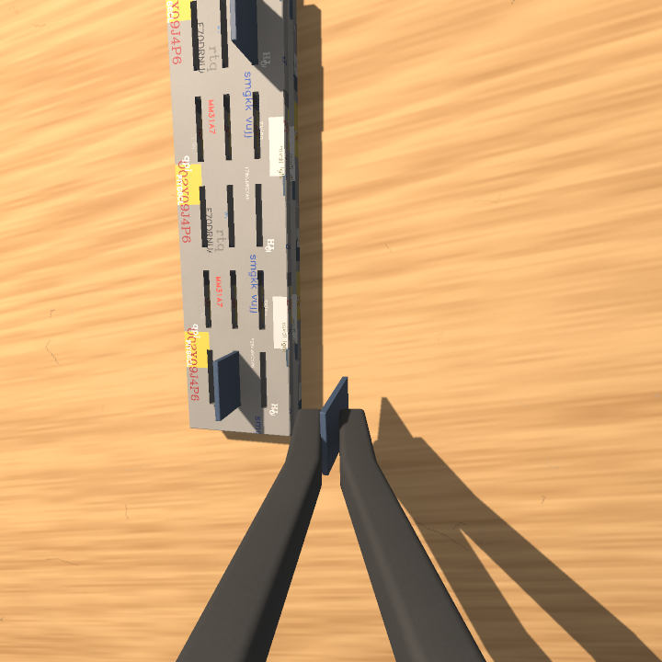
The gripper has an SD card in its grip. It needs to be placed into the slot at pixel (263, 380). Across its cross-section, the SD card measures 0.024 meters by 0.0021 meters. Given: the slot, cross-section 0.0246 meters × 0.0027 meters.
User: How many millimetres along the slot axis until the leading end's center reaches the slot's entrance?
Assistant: 2.6 mm
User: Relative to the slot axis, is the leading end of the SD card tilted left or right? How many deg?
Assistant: 3.6° right
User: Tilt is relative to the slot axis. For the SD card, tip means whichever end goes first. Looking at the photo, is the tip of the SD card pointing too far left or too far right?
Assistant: It's pointing too far right.
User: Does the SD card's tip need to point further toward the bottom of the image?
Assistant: Yes
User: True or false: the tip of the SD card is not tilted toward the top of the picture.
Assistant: False
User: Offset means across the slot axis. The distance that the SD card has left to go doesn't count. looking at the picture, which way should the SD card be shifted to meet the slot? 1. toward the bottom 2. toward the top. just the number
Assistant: 2
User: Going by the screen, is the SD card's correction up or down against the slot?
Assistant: The correction is up on the screen.
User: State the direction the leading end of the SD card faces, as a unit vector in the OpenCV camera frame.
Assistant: [0.27, -0.28, 0.92]
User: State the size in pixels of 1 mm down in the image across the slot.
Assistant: 2.3
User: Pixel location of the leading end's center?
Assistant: [346, 403]
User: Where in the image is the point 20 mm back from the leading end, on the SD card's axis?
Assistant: [333, 427]
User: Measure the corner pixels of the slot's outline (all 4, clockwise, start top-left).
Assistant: [259, 351], [265, 352], [267, 408], [261, 407]
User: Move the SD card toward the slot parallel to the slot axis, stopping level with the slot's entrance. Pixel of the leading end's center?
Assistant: [347, 401]
